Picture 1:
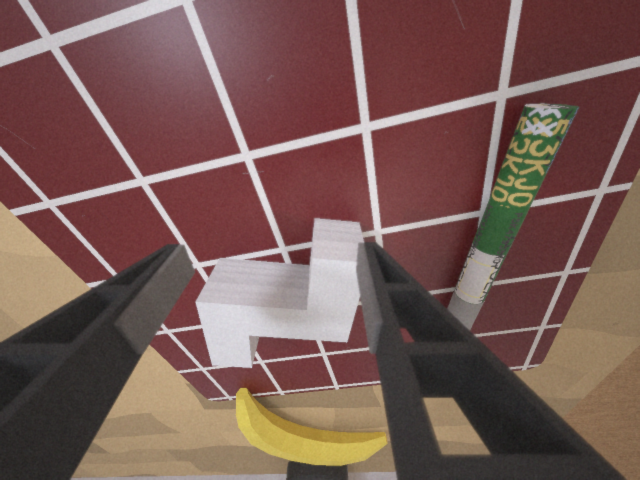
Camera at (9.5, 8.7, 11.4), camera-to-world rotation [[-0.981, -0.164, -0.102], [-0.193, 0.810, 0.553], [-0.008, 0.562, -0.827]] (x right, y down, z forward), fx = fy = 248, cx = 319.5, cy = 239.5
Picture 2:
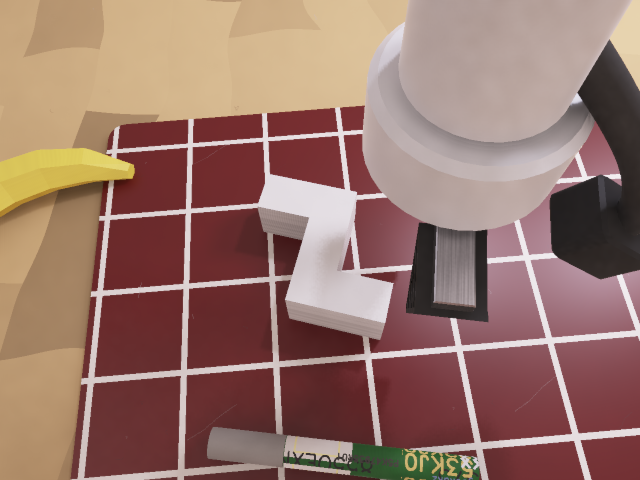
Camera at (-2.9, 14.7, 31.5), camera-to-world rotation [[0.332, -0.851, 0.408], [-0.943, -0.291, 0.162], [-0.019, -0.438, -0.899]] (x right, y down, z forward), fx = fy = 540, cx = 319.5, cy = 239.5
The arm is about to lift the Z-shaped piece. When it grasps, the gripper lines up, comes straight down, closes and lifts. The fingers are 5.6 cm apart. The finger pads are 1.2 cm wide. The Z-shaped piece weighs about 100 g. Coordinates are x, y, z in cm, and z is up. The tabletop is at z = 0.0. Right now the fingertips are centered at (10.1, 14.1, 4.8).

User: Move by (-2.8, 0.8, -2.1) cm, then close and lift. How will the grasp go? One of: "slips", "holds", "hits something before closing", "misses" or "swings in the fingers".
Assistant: holds
